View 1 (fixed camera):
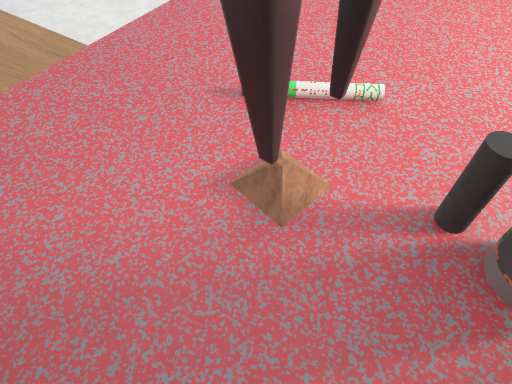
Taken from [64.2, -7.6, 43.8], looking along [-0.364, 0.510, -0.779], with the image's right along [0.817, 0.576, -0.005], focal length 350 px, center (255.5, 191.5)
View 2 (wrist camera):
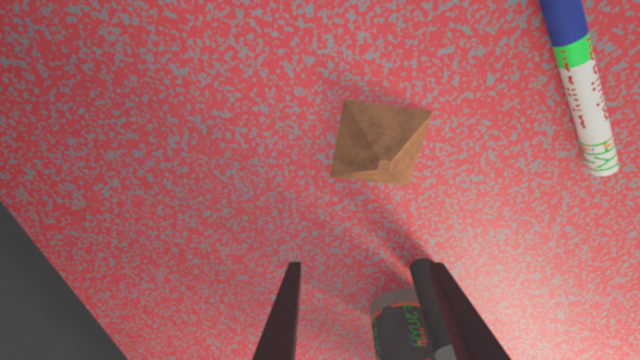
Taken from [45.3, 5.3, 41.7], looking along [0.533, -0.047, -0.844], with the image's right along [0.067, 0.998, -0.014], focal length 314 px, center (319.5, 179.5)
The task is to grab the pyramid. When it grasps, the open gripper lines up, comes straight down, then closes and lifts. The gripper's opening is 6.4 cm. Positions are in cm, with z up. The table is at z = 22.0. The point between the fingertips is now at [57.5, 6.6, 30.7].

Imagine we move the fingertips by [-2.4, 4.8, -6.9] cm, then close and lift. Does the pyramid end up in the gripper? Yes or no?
No

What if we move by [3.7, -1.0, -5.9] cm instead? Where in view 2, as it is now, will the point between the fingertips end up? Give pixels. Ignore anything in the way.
[342, 240]
